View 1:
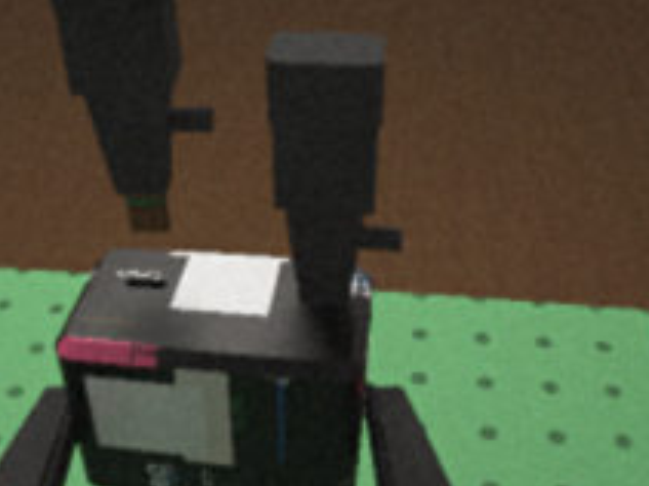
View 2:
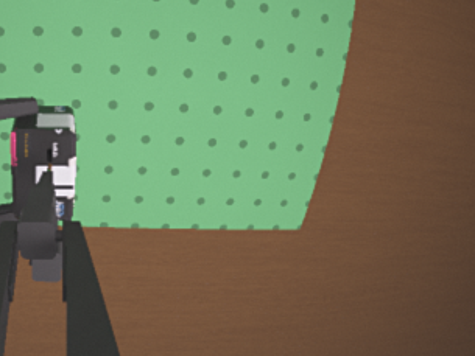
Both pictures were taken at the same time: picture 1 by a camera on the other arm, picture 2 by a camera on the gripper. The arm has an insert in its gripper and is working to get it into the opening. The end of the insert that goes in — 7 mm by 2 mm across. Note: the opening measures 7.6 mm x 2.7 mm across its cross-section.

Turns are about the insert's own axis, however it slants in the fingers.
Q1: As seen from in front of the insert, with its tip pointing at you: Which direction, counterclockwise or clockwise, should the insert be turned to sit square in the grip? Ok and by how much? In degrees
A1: Counterclockwise, 2°
